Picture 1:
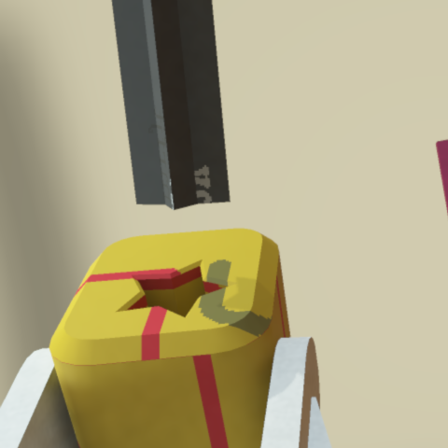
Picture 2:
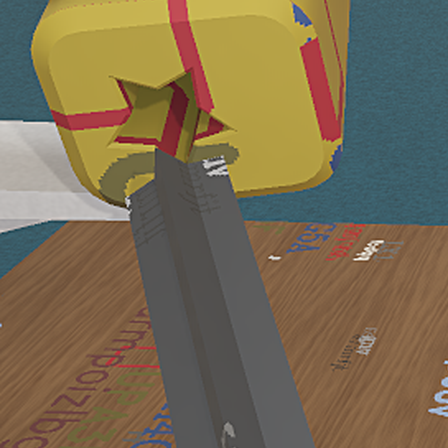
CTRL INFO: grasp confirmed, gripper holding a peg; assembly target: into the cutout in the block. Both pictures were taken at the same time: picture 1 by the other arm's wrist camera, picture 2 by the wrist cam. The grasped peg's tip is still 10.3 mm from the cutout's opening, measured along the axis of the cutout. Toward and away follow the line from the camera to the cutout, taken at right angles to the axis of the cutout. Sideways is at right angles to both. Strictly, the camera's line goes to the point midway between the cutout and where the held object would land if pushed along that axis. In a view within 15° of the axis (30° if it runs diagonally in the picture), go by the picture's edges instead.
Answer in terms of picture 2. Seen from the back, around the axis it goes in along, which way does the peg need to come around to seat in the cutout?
Counterclockwise
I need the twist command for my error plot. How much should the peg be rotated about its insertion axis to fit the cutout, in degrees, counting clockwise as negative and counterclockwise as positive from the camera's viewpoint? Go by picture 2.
23°
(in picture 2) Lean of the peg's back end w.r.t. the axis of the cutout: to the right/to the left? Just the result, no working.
Right
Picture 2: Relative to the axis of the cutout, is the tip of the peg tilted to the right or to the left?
Left
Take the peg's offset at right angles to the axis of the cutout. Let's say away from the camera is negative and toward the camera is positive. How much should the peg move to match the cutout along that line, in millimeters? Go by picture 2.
+1.7 mm
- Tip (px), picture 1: [187, 200]
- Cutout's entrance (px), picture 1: [175, 288]
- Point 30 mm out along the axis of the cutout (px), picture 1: [121, 32]
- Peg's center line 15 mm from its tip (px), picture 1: [173, 66]
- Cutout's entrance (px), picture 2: [166, 121]
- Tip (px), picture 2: [182, 189]
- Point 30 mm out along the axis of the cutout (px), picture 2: [127, 272]
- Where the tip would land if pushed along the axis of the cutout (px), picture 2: [193, 142]
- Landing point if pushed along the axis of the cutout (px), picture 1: [202, 277]
